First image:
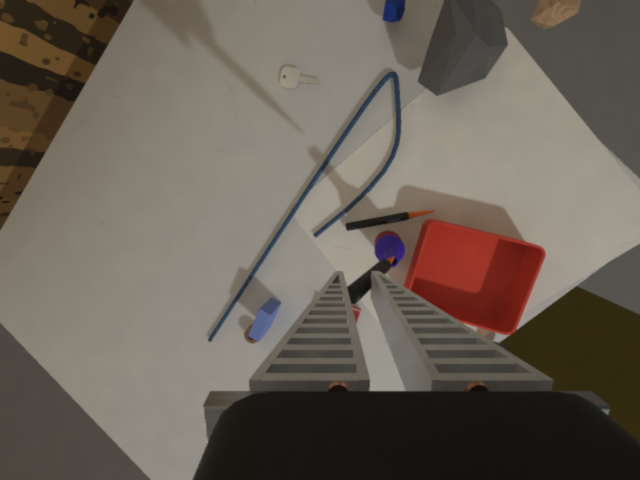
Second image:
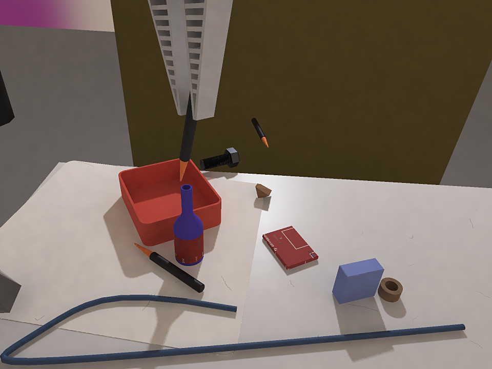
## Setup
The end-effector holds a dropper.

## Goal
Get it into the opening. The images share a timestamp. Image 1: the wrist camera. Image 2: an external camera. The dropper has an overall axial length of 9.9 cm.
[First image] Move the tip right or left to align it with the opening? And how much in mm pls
0.4 mm left
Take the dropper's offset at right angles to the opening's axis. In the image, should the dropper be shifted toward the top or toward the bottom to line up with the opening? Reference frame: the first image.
Toward the bottom
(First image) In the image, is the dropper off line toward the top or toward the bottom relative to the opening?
Toward the top
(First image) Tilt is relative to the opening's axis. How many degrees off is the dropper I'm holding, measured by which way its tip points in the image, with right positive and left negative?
16°
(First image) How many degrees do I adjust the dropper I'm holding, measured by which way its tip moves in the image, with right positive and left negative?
-16°
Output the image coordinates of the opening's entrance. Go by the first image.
[392, 261]
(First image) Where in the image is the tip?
[393, 257]
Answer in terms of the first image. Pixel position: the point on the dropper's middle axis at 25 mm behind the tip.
[386, 264]
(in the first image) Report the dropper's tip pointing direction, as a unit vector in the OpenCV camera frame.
[0.45, -0.15, 0.88]
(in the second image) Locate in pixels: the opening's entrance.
[186, 187]
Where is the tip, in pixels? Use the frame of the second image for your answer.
[180, 180]
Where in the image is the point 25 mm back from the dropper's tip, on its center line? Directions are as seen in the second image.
[184, 161]
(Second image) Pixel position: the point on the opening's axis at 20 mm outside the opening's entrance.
[185, 169]
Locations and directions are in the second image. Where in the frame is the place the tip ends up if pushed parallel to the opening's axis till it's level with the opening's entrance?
[181, 189]
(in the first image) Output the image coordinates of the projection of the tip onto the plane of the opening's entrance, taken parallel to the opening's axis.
[392, 254]
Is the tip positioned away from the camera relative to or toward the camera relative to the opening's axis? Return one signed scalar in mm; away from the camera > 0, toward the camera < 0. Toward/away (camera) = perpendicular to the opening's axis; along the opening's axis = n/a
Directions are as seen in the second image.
-2.6
